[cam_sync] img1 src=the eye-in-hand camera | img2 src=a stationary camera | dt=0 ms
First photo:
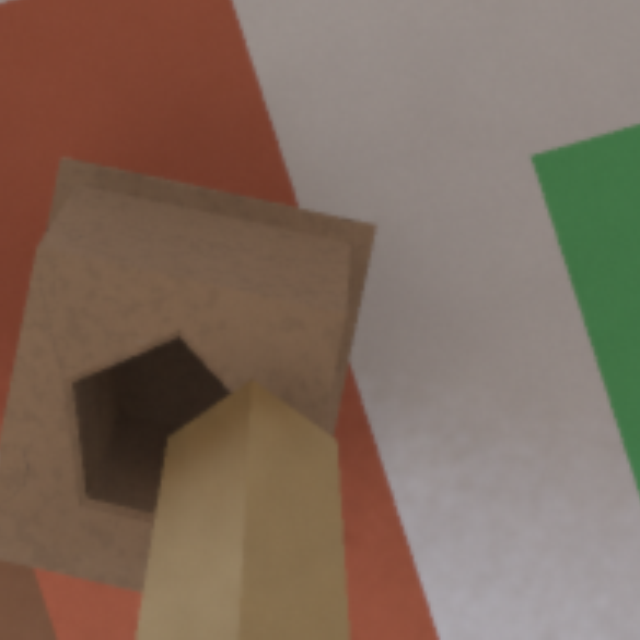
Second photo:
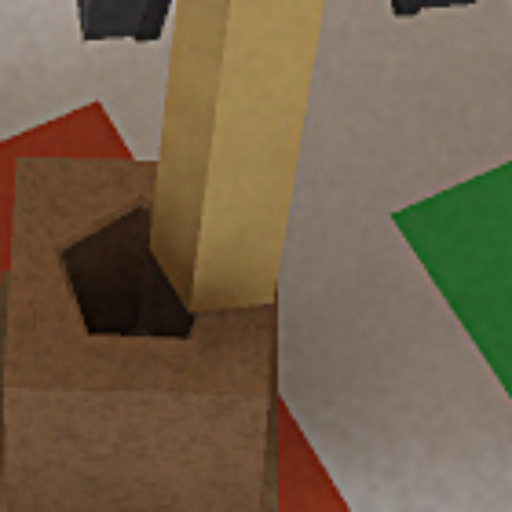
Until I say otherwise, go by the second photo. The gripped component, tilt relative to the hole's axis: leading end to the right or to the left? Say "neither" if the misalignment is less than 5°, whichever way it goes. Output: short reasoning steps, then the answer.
Leading end at (220, 258)
30 mm back along its center line: (244, 87)
If it were straight, that would be at (231, 87)
The difference has a component of 13.3 px to the right
At about 10.89 px/mm, that's 13.3 / 10.89 = 1.2 mm
Its rear end leans asin(1.2 / 30) = 2° that way, so its leading end points to the left
So: neither
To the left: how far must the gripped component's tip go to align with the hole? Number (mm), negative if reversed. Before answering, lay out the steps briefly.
Leading end at (220, 258), hole at (139, 273)
Gap along the axis ≈ 3.0 mm
Pushed straight in, it lands at (219, 273)
Its miss has a component of 79.5 px to the right
Scale that way ≈ 10.07 px/mm
Offset = 79.5 / 10.07 = 7.9 mm
So: +7.9
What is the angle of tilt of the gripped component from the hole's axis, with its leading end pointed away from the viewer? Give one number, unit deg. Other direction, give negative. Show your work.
If it were straight, the gripped component would be seen about 31° from end-on
It's seen about 32° from end-on
Its rear end leans 32 - 31 = 1° away from the viewer, so its leading end points toward the viewer
So: -1
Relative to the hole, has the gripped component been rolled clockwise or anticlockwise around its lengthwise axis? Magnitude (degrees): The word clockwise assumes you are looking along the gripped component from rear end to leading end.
anticlockwise, 11°
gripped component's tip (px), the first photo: (252, 465)
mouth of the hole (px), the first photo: (159, 435)
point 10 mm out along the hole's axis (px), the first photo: (147, 474)
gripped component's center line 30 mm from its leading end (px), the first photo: (245, 608)
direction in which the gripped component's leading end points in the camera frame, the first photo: [0.07, -0.07, 0.99]
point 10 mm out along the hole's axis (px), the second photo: (141, 219)
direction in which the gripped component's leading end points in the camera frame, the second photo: [-0.04, 0.62, 0.78]
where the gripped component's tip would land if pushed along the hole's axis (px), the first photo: (254, 454)
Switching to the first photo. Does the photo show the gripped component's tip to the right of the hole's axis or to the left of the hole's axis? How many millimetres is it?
right, 7.9 mm
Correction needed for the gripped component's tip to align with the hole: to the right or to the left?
left
